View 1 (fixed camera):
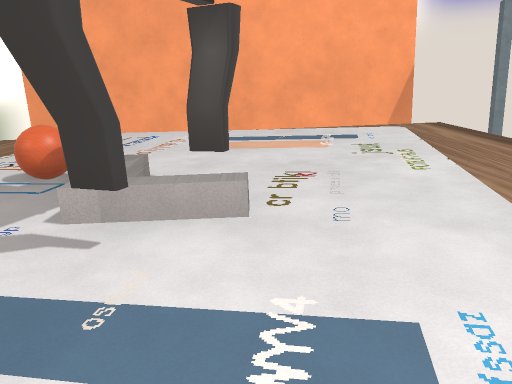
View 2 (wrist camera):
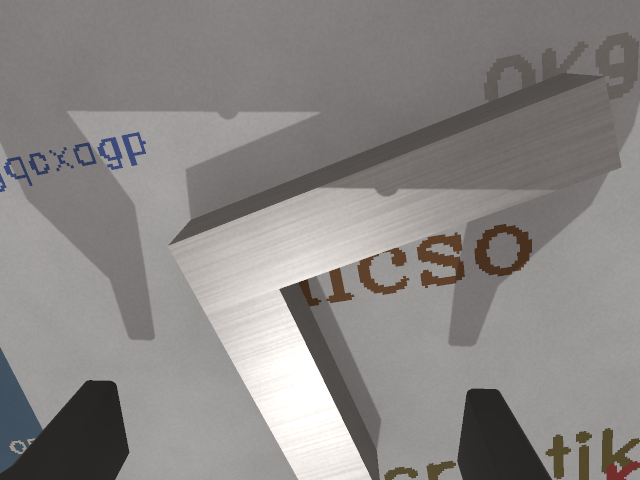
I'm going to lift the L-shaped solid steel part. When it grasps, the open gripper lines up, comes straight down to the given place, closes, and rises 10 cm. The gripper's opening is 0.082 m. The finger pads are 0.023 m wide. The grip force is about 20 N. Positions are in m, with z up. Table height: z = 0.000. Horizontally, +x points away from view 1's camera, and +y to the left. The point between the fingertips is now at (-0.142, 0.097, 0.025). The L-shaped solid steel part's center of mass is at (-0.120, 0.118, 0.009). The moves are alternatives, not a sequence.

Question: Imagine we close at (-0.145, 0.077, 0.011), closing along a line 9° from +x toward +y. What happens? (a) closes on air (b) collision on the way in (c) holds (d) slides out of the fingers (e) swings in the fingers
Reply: c

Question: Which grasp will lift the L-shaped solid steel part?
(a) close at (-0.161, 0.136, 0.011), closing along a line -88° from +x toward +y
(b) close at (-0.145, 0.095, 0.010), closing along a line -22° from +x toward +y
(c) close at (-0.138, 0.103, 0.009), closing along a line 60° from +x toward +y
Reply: (b)

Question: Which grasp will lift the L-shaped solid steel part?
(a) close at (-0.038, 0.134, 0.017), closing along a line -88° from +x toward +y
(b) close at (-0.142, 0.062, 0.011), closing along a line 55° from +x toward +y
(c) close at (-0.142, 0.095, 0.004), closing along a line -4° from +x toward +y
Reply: (c)

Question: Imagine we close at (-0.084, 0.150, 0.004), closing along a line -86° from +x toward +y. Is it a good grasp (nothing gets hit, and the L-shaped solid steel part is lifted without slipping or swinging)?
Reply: Yes

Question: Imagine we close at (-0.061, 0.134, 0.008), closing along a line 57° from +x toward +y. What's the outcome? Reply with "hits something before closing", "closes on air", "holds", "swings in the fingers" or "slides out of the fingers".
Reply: swings in the fingers

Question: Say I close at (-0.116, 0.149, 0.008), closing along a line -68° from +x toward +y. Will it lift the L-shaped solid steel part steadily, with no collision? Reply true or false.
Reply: true
